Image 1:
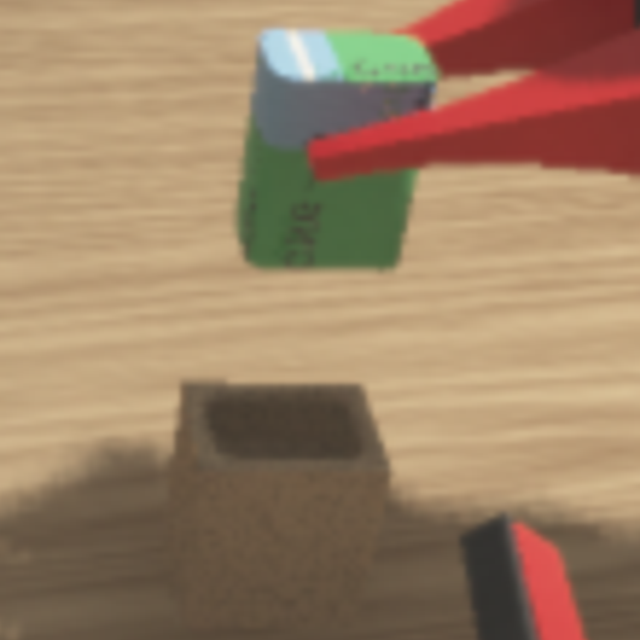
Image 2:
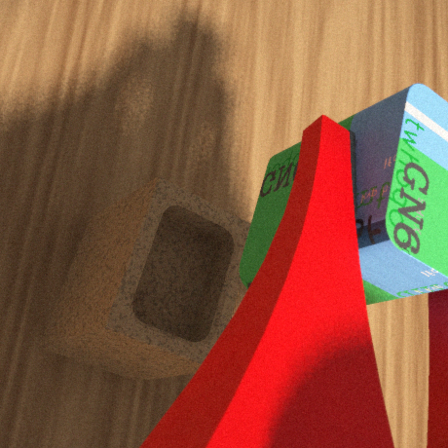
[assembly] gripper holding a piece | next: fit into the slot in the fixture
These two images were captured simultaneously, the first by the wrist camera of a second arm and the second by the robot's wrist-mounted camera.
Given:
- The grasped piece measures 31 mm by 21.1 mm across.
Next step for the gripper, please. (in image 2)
It's lined up and straight, so push it straight in.
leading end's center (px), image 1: [315, 243]
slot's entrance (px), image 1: [284, 423]
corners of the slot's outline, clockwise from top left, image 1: [204, 393], [346, 394], [367, 455], [218, 455]
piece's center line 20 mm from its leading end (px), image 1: [330, 153]
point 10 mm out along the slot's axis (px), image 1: [290, 386]
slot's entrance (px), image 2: [188, 271]
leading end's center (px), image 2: [294, 233]
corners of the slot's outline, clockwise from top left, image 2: [169, 198], [240, 233], [207, 346], [128, 315]
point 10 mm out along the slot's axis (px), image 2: [208, 264]
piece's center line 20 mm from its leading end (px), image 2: [360, 210]
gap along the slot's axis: 45.0 mm
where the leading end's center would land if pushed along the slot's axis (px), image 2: [188, 272]
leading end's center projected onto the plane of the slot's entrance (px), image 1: [284, 423]
